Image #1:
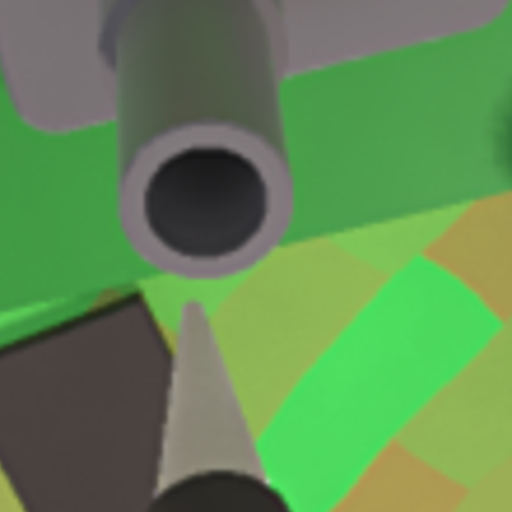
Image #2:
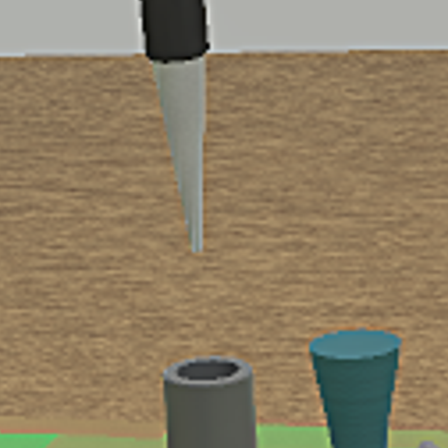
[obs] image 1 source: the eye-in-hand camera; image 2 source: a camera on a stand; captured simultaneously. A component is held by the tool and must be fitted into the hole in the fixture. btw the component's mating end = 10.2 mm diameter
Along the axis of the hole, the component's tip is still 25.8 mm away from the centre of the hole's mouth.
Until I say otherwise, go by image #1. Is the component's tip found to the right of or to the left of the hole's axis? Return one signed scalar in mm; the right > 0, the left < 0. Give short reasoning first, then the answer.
Leading end at x=193, y=310, hole at x=205, y=203
Gap along the axis ≈ 25.8 mm
Pushed straight in, it lands at x=184, y=189
Its miss has a component of 20.1 px to the left
Scale that way ≈ 9.88 px/mm
Offset = 20.1 / 9.88 = 2.0 mm
So: -2.0

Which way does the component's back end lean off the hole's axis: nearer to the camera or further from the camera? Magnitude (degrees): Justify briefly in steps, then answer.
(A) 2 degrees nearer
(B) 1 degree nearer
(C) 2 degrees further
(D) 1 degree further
Leading end at x=193, y=310
30 mm back along its center line: x=211, y=474
If it were straight, that would be at x=205, y=484
The difference has a component of 9.0 px nearer to the camera
At about 10.36 px/mm, that's 9.0 / 10.36 = 0.9 mm
Its back end leans asin(0.9 / 30) = 2° that way, so its leading end points further from the camera
So: A

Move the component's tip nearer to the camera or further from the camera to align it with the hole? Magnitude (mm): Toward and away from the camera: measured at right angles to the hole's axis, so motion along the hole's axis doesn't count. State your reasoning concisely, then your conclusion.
Image #1: leading end at x=193, y=310, hole at x=205, y=203
Image #2: leading end at x=196, y=250, hole at x=207, y=370
Let g be the gap along the axis, d the offset away from image #1's camera, and s the offset to the right in image #1
s ≈ -2.0 mm
In image #1 it looks 9.6 mm out along the axis: 0.43 g + 0.9 d + 0.01 s = 9.6
In image #2 it looks 23.6 mm out along the axis: 0.95 g + 0.14 d + 0.29 s = 23.6
Solving: g = 25.7 mm, d = -1.6 mm
So: 1.6 mm further

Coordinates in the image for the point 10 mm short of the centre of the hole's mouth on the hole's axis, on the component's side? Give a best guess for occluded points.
x=209, y=247

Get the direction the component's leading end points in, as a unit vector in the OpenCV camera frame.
[0.02, -0.52, 0.85]

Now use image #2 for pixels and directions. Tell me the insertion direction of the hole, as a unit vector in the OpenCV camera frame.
[0.11, 0.93, 0.34]

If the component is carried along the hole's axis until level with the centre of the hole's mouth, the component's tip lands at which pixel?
x=204, y=374
